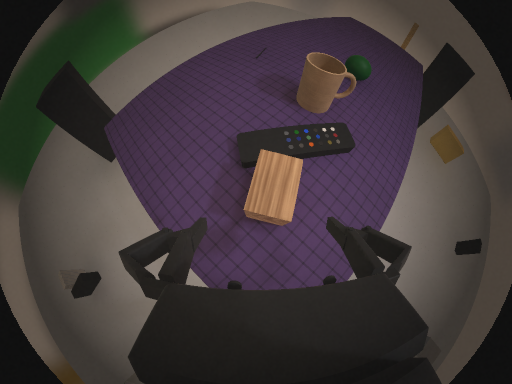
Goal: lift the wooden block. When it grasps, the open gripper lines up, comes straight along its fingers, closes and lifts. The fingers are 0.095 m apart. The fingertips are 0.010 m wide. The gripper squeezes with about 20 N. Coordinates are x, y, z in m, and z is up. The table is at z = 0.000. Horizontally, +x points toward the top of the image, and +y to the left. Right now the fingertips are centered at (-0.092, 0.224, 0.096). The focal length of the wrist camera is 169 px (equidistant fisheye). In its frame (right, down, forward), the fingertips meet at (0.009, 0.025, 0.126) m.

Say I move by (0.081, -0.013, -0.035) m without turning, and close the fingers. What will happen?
It slips out as the fingers close.

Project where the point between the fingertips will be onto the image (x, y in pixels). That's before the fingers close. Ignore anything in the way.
(276, 151)

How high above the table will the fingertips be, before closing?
0.061 m
